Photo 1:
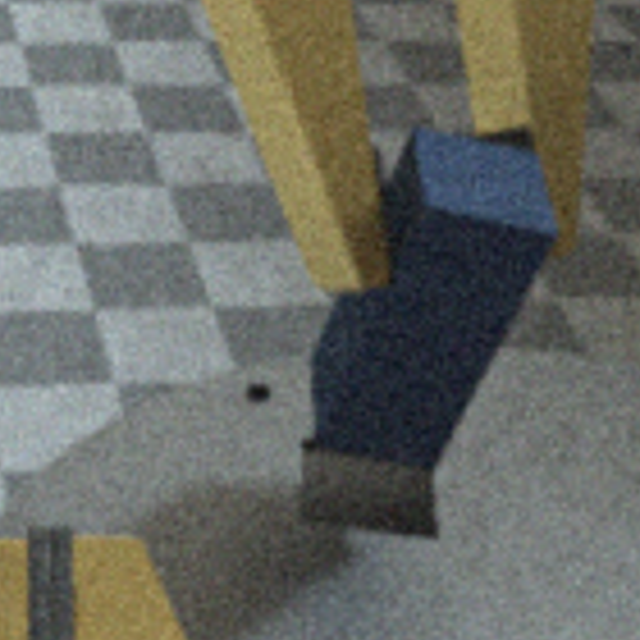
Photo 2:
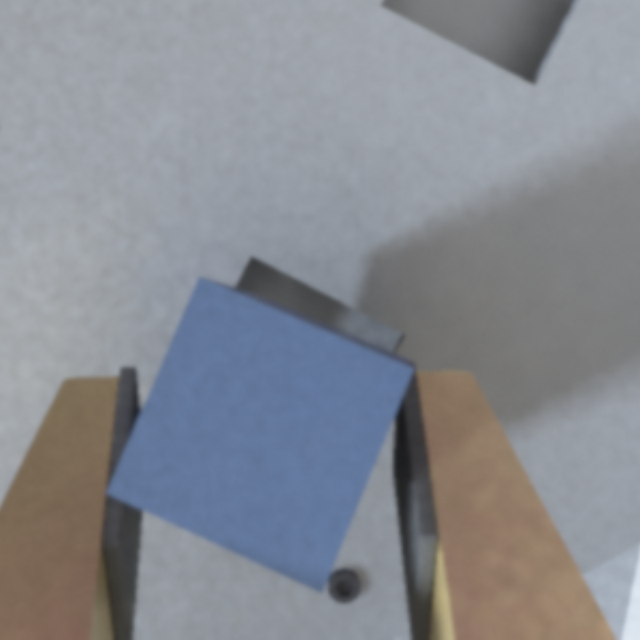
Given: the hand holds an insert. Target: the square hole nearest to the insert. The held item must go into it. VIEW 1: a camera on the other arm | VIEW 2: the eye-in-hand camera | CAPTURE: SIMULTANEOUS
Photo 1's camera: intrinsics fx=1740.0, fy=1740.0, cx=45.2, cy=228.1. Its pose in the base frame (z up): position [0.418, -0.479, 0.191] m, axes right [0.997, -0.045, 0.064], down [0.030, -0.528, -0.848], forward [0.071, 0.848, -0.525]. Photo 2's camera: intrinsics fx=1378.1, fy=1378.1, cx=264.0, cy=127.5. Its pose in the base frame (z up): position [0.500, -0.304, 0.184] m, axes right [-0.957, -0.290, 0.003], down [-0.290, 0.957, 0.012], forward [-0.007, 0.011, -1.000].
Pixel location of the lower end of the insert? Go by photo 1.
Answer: (370, 415)
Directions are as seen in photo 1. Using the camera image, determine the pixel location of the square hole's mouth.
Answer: (368, 486)
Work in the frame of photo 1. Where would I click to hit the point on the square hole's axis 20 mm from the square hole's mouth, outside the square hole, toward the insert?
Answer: (389, 382)
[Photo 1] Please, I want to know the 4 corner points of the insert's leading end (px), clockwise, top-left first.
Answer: (309, 361), (422, 386), (434, 471), (315, 445)
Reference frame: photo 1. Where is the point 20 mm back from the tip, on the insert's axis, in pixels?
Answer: (416, 318)
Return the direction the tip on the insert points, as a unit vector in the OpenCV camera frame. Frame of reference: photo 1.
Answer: [-0.22, 0.76, 0.61]
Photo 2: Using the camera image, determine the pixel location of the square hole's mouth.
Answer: (288, 372)
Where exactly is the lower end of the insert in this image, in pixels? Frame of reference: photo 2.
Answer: (304, 405)
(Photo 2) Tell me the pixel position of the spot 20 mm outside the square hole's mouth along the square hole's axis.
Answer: (292, 408)
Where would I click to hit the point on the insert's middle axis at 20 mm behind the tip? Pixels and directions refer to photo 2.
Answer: (288, 414)
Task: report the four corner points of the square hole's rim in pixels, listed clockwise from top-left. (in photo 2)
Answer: (251, 255), (405, 335), (325, 489), (171, 409)
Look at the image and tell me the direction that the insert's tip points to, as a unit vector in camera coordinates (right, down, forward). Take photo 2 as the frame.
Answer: [0.10, 0.15, 0.98]
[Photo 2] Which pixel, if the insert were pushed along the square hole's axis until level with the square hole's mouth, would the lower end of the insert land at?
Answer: (300, 381)
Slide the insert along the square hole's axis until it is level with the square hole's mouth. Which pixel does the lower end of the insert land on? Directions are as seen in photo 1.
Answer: (356, 483)
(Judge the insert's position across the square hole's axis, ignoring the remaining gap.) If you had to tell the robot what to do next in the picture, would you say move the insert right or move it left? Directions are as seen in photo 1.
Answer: I'd say move it right.
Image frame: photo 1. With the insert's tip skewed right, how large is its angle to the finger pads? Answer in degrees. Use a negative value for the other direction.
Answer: -6
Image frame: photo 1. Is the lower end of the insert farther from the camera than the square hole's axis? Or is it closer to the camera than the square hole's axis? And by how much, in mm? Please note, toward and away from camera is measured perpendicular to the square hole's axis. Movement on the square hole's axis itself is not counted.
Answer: 0 mm
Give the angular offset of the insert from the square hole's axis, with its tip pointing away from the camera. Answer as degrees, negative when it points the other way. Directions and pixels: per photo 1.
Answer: 4
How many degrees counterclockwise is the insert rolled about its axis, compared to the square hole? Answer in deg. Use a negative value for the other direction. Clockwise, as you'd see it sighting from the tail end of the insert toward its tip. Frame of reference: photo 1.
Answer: 5
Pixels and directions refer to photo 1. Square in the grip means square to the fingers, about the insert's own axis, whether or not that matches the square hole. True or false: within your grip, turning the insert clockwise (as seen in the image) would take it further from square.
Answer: True
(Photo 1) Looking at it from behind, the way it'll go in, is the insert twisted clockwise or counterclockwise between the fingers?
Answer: clockwise
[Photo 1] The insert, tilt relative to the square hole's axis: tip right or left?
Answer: left
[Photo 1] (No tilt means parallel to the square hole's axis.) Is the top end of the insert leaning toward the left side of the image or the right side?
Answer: Right side
